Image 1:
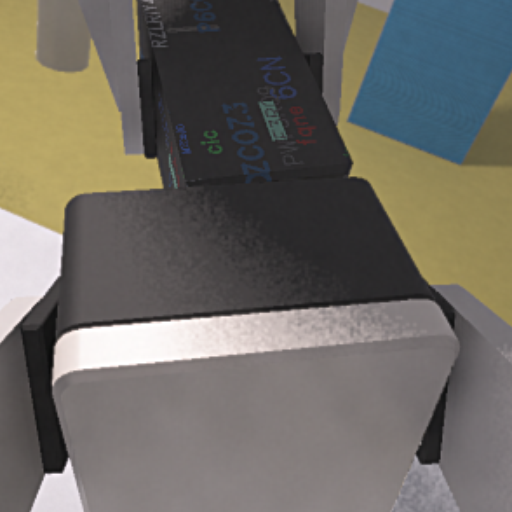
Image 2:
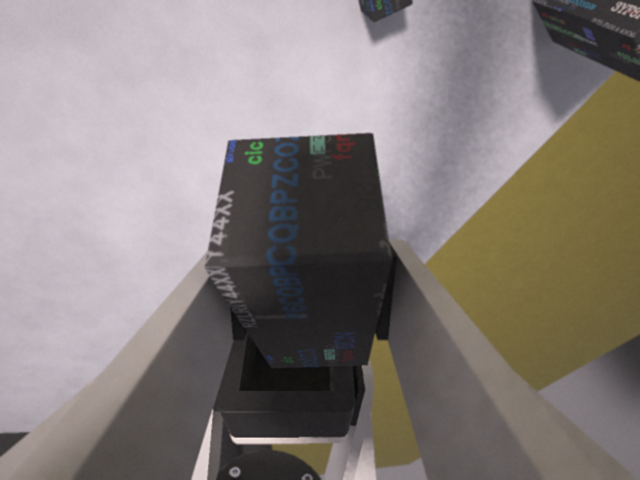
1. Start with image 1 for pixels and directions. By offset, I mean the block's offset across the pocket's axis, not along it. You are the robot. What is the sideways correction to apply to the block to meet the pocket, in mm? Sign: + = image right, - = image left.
-9 mm
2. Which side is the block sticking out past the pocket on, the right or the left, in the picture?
right
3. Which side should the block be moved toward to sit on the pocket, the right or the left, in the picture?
left
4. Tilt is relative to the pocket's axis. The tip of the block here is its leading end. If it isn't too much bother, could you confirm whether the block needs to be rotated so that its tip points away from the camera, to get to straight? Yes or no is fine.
No
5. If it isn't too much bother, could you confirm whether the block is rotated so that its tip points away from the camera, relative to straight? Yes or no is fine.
Yes
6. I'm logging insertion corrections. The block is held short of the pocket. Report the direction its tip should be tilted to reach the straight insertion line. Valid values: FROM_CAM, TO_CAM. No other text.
TO_CAM
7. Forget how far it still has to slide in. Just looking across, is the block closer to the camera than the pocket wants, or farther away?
farther away
